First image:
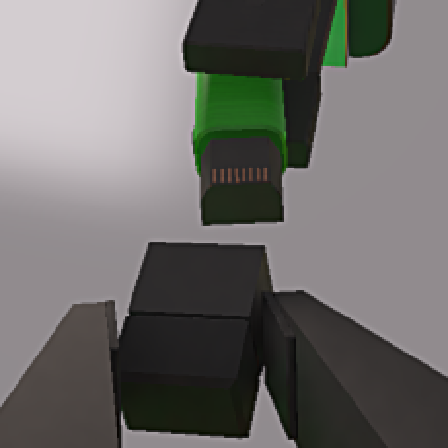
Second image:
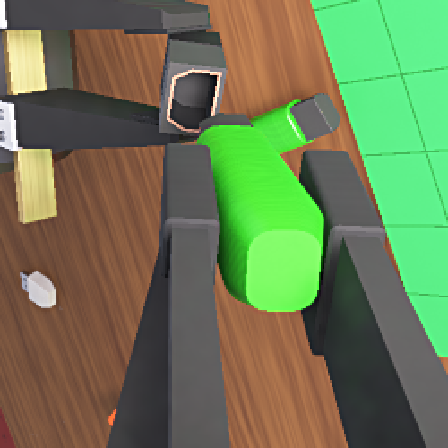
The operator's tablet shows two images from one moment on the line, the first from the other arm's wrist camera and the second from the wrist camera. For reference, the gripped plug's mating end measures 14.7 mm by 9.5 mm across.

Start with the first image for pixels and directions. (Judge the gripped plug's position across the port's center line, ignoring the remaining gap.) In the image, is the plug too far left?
No
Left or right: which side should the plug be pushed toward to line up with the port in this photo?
left
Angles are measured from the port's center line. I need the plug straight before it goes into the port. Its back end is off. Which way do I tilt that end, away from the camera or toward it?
Toward the camera.
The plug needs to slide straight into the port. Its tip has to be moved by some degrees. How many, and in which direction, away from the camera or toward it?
7 degrees, away from the camera.
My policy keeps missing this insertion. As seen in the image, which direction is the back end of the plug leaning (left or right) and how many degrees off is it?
Left, 10 degrees
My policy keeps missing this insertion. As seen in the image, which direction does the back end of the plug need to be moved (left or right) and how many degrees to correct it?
Right, 10 degrees
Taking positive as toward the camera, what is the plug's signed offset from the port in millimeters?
-5 mm
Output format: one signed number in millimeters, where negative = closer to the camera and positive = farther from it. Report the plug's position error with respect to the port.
5
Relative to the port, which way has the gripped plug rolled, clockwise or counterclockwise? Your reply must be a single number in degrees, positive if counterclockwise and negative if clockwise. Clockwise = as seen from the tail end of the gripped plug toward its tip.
5
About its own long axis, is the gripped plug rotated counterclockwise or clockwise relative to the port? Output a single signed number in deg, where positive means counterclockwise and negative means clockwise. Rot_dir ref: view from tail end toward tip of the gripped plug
5
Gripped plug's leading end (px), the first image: (241, 204)
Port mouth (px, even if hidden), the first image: (213, 273)
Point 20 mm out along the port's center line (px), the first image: (235, 184)
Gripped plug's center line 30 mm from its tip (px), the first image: (239, 102)
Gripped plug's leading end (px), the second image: (219, 146)
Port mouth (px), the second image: (192, 101)
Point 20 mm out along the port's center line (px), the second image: (196, 141)
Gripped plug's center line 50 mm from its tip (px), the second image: (275, 255)
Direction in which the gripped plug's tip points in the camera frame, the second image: [-0.03, -0.21, 0.98]
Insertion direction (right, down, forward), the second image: [0.05, -0.39, 0.92]
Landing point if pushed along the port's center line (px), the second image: (213, 104)
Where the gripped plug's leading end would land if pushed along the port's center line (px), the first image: (219, 294)
